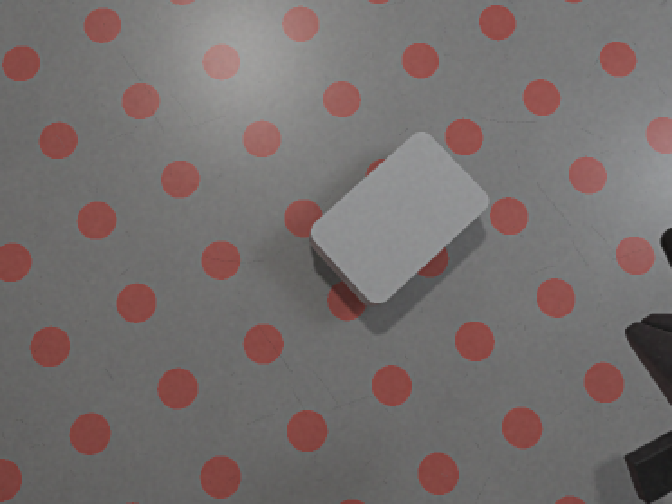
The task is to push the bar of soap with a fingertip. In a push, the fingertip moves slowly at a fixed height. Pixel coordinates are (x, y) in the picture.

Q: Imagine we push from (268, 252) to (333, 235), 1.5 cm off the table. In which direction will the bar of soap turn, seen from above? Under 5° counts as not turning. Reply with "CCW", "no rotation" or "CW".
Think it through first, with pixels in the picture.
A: In the picture, it goes mostly right.
The center of mass is at (396, 220).
The push's line passes through the center of mass.
Pushing right, through the center of mass, slides it with almost no turn.
Answer: no rotation
